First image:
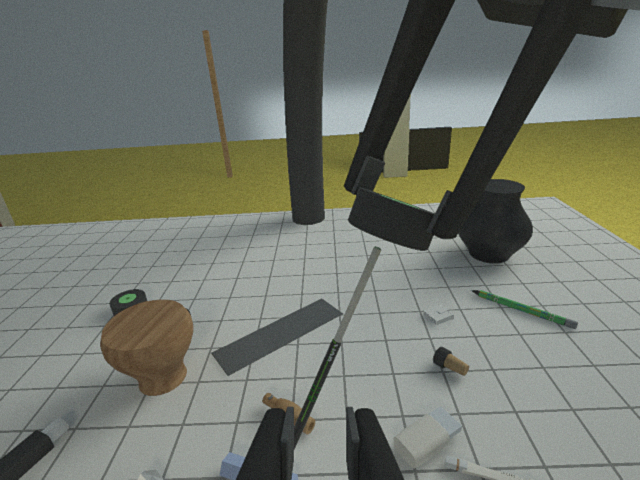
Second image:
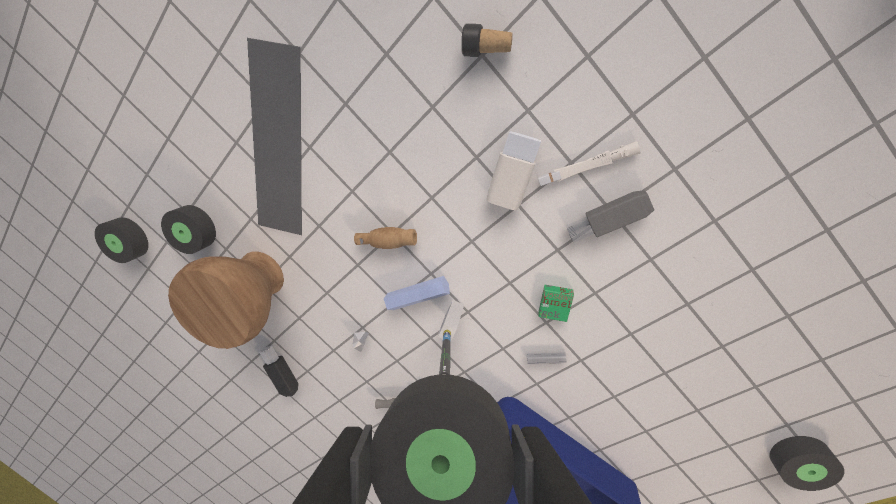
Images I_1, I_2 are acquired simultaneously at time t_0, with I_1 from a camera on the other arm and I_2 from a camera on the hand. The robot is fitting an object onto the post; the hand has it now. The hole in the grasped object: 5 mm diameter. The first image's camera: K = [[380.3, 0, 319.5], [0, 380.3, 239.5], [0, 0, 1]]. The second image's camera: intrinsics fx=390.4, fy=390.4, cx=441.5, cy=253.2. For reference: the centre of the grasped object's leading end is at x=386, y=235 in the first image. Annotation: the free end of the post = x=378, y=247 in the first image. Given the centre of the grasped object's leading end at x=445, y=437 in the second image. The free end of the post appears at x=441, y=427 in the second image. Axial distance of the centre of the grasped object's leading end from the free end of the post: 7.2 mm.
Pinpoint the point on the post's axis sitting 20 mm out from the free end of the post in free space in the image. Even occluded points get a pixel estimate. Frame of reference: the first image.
x=394, y=209

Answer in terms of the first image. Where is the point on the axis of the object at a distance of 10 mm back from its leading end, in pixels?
x=394, y=215

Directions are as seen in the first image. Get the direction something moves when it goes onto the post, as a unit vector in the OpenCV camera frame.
[-0.36, 0.90, 0.24]

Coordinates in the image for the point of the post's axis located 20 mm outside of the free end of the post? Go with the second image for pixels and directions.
x=439, y=458

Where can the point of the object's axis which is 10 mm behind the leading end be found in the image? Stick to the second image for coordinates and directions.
x=442, y=452

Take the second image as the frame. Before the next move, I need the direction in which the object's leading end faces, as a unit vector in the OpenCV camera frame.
[0.09, 0.03, 1.00]

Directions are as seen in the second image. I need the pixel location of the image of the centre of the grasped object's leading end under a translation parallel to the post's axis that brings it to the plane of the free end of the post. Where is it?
x=445, y=427

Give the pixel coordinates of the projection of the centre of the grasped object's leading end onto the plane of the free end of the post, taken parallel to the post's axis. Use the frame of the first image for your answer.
x=380, y=249

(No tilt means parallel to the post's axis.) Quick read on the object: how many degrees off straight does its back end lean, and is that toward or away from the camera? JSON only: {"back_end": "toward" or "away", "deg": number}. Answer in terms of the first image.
{"back_end": "away", "deg": 3}

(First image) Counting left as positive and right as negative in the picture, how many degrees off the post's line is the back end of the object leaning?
3°

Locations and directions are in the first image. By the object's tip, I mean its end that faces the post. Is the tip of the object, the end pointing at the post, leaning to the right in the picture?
Yes
